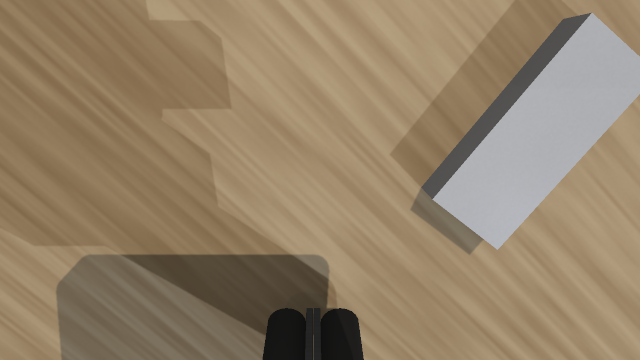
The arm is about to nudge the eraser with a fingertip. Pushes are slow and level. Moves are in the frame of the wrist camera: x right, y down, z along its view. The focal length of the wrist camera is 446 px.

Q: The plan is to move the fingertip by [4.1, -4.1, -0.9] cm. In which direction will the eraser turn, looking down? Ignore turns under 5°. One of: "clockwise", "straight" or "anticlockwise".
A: straight
